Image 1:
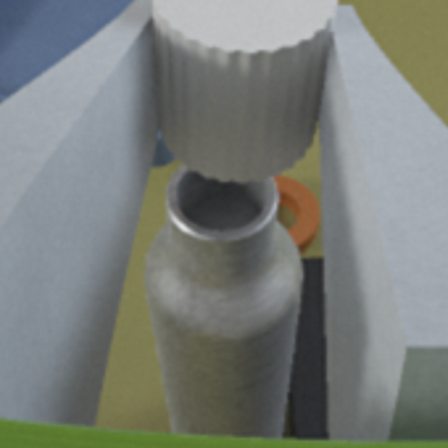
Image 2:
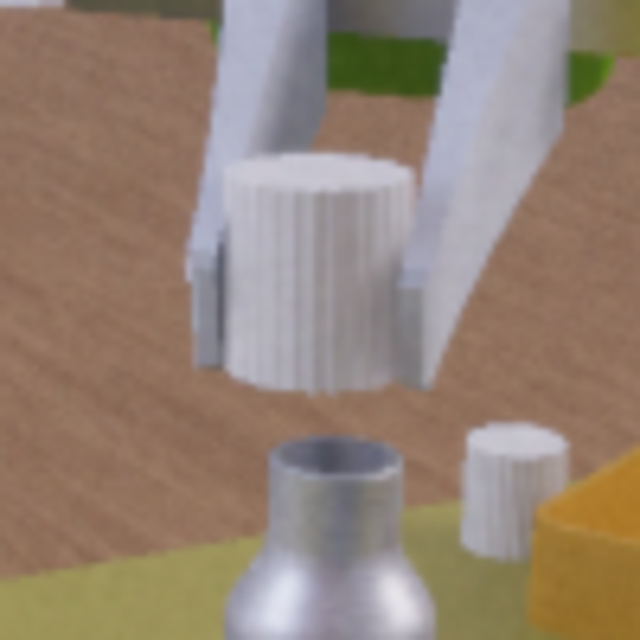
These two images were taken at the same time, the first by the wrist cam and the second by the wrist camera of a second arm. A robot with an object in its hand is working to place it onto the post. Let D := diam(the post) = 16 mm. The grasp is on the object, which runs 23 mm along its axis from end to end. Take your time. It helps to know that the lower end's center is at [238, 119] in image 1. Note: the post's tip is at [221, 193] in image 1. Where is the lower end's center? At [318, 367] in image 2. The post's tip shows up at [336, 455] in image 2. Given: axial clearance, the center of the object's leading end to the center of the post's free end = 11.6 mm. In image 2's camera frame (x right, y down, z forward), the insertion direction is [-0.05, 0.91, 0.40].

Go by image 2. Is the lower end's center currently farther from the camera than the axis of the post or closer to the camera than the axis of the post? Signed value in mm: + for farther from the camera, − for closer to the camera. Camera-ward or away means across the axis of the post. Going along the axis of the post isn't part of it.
-3
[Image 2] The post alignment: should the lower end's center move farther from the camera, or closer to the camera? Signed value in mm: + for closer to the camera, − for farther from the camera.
-3
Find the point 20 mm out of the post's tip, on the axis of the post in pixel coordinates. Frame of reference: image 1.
[220, 94]
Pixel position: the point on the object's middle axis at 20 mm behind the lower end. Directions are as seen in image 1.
[244, 6]
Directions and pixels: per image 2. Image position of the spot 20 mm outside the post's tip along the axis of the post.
[342, 291]
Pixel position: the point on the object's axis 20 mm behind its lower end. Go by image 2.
[319, 195]
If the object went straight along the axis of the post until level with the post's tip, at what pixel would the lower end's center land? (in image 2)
[314, 463]
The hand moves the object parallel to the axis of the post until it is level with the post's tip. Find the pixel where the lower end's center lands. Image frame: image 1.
[237, 174]
